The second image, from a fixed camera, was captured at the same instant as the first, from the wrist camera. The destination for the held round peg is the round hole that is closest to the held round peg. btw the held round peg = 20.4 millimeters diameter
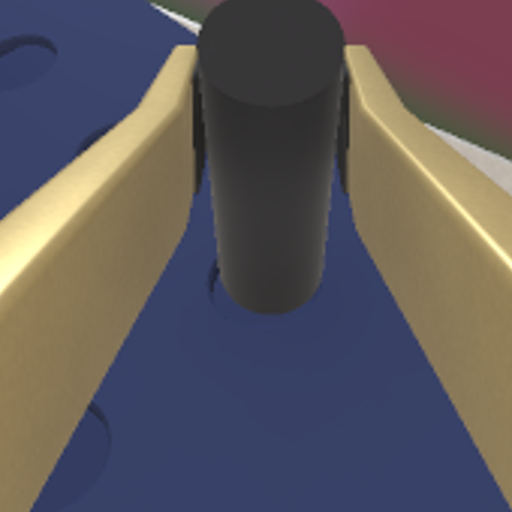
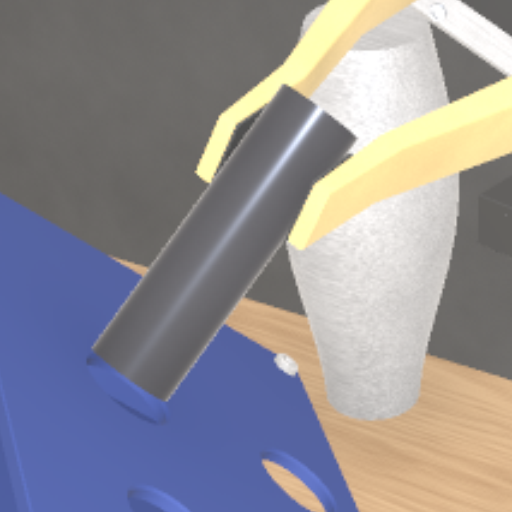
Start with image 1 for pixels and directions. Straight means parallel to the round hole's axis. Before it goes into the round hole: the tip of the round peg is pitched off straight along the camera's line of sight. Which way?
Away from the lens

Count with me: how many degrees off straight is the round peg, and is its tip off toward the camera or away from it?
15 degrees, away from the camera.

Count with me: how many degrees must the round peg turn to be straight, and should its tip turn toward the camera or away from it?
15 degrees, toward the camera.

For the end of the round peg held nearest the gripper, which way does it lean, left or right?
right

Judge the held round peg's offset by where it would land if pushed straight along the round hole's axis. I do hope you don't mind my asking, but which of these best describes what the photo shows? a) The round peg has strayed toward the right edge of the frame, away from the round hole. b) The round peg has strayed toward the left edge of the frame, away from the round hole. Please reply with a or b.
a
